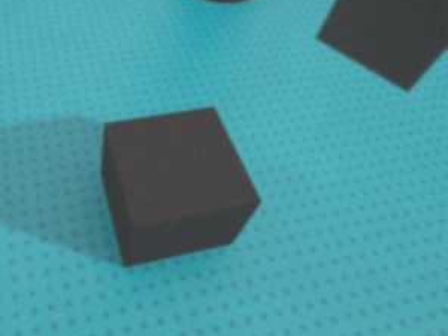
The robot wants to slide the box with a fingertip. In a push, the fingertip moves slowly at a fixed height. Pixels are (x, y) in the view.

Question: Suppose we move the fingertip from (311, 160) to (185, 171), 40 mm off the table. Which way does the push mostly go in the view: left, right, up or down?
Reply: left

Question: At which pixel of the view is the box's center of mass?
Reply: (169, 185)

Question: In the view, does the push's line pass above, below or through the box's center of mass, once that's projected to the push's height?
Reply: Through it

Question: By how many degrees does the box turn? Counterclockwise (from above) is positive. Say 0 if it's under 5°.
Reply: 0
